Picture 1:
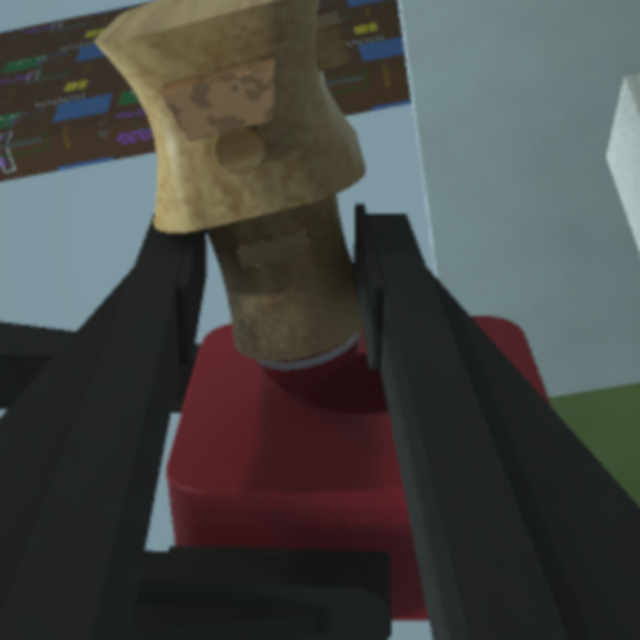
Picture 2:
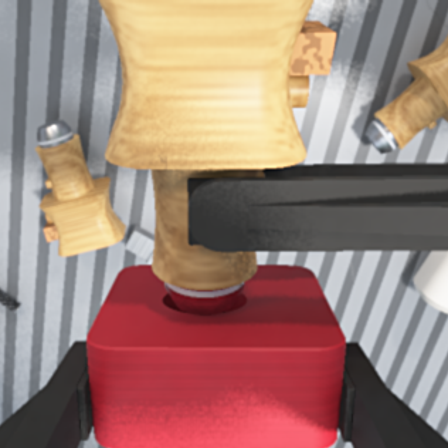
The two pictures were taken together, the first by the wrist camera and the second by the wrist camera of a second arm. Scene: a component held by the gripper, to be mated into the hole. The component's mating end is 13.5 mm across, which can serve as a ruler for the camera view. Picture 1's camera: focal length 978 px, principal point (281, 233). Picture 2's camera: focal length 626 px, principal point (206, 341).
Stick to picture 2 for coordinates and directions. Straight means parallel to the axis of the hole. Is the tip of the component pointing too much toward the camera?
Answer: No

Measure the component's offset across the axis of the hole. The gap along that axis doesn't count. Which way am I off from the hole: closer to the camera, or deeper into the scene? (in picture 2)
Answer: Closer to the camera.
